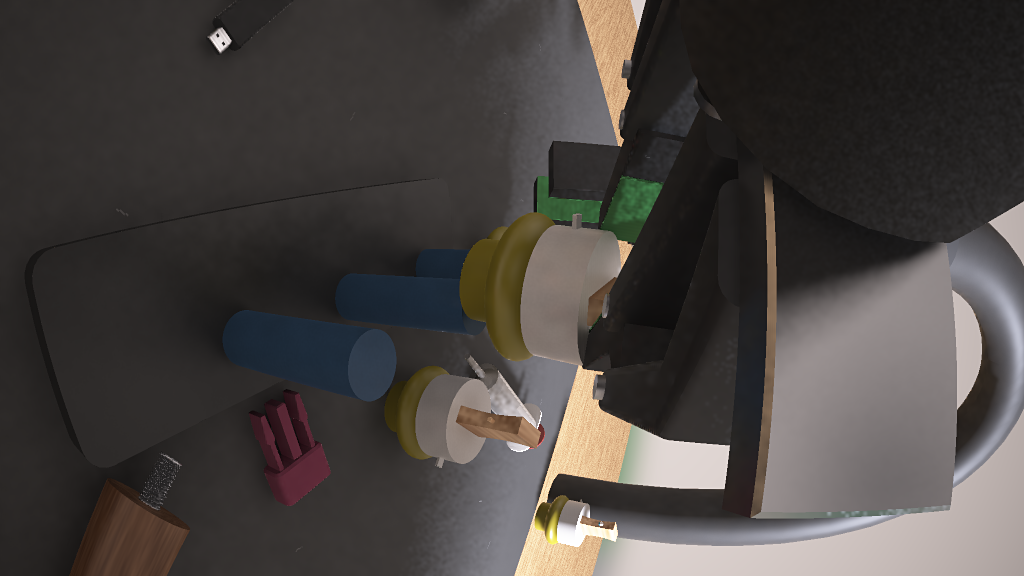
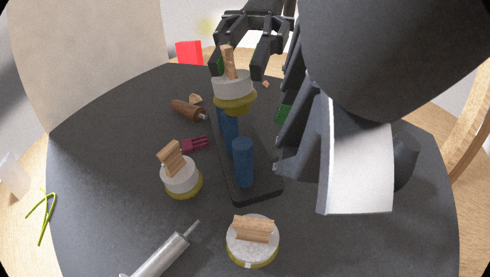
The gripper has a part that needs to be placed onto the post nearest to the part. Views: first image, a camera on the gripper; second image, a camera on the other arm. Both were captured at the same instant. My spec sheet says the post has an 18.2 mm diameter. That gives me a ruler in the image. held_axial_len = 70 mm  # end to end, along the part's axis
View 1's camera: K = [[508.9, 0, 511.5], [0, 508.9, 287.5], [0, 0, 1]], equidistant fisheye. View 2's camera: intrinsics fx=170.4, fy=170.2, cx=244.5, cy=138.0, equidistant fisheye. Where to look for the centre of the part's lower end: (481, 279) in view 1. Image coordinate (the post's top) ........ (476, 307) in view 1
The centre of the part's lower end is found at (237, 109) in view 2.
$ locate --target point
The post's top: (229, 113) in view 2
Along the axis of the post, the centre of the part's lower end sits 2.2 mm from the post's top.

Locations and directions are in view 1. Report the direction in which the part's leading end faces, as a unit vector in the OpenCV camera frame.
[-0.89, -0.15, 0.43]
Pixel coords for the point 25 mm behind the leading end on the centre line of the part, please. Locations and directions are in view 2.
(233, 89)
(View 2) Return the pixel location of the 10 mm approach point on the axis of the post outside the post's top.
(228, 105)
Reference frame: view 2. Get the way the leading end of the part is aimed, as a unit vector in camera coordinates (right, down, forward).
[0.13, 0.75, 0.65]
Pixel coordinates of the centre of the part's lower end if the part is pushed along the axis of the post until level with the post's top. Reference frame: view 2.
(237, 111)
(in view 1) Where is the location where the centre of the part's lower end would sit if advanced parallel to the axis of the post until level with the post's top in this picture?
(475, 279)
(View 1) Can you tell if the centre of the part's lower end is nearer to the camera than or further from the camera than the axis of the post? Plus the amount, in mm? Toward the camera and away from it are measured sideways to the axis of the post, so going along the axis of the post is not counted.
2.1 mm nearer
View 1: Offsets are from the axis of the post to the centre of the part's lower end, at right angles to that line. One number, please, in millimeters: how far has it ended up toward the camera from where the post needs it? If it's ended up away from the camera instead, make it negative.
+2.1 mm
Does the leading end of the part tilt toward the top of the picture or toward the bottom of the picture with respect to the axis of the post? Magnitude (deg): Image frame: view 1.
6° up
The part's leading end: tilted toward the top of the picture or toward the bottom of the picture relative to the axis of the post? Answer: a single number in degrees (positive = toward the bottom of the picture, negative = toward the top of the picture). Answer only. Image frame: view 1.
-6
